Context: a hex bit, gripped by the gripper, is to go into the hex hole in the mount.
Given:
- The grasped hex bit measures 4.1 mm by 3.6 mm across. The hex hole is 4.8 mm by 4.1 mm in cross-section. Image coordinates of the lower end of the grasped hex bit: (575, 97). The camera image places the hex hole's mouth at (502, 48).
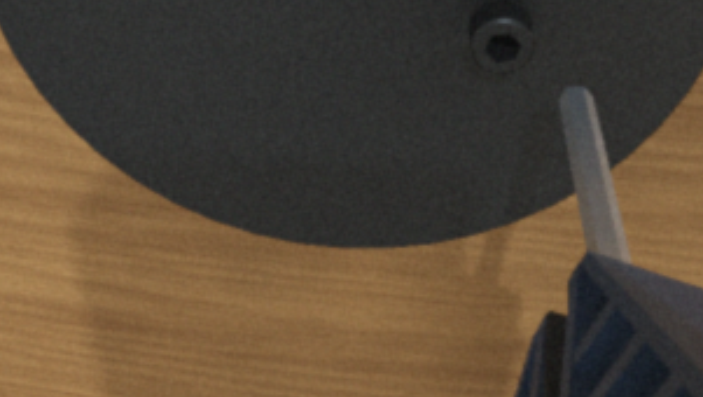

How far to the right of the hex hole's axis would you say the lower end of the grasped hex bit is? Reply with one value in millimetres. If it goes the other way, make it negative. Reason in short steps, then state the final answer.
Tip at (575, 97), hex hole at (502, 48)
Gap along the axis ≈ 6.8 mm
Pushed straight in, it lands at (568, 67)
Its miss has a component of 62.1 px to the right
Scale that way ≈ 7.96 px/mm
Offset = 62.1 / 7.96 = 7.8 mm
Final answer: 7.8

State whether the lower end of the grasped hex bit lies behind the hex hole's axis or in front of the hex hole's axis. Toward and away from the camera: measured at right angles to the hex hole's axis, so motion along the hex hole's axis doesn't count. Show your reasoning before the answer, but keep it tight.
Tip at (575, 97), hex hole at (502, 48)
Gap along the axis ≈ 6.8 mm
Pushed straight in, it lands at (568, 67)
Its miss has a component of 29.1 px away from the viewer
Scale that way ≈ 6.66 px/mm
Offset = 29.1 / 6.66 = 4.4 mm
Final answer: Behind

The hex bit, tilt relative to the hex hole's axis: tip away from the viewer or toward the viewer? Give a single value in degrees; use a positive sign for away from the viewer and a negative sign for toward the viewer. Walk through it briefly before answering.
Tip at (575, 97)
20 mm back along its center line: (598, 205)
If it were straight, that would be at (598, 205)
The difference has a component of 0.0 px toward the viewer
At about 7.01 px/mm, that's 0.0 / 7.01 = 0.0 mm
Its rear end leans asin(0.0 / 20) = 0° that way
Final answer: 0
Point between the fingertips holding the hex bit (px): (616, 313)
